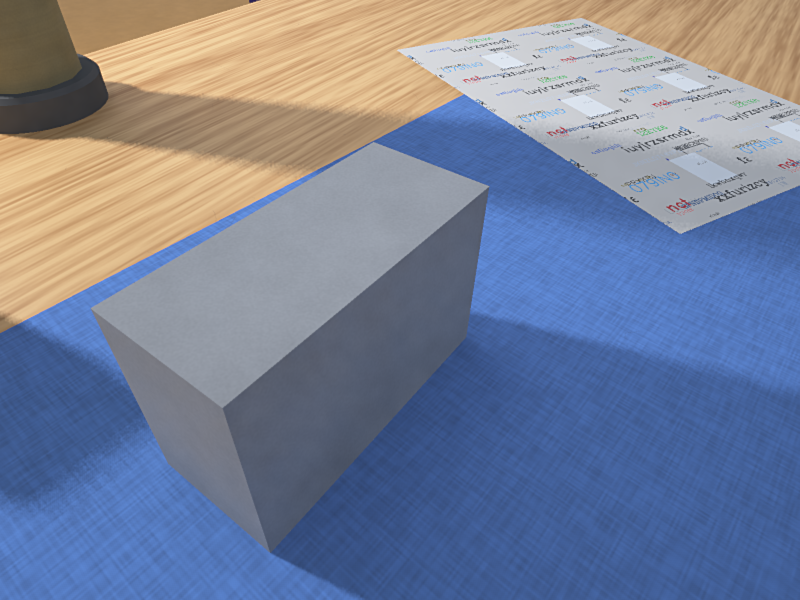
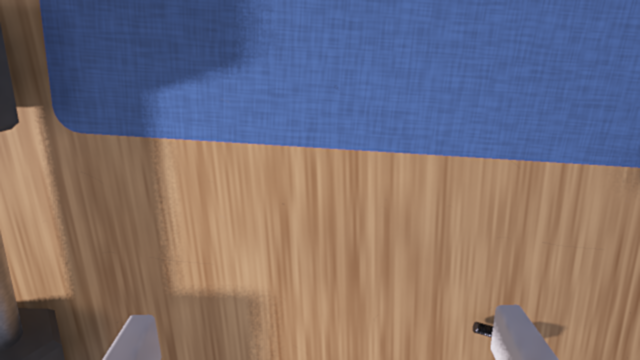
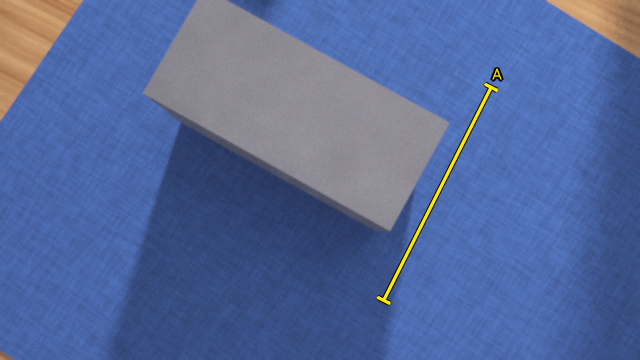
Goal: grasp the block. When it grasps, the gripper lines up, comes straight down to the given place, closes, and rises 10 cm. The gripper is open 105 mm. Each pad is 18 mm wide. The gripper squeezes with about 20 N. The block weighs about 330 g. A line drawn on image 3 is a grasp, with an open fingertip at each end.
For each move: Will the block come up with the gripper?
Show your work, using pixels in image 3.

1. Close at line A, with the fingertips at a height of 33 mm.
Open fingertips: (383, 300) and (491, 87)
Way in: clear.
Between the pads: nothing. They close 4 mm to the side of it.
Answer: No
